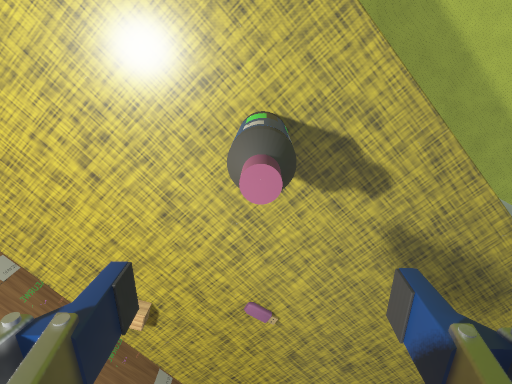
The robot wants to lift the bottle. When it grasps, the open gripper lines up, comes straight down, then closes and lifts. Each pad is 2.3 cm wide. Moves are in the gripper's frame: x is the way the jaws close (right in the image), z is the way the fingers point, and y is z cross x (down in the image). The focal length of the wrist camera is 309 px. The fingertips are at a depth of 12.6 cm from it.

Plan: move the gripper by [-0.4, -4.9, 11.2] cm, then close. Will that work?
No.

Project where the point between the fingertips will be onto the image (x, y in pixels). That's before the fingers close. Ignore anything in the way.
[258, 124]

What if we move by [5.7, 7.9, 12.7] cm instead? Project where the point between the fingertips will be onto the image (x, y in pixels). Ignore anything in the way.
[326, 269]

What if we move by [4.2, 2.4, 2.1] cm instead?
[345, 303]

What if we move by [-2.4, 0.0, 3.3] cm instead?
[215, 245]

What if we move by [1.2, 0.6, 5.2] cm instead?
[284, 238]

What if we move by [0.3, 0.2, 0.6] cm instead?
[268, 283]

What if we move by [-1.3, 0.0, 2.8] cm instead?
[236, 251]

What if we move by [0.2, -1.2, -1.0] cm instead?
[267, 279]
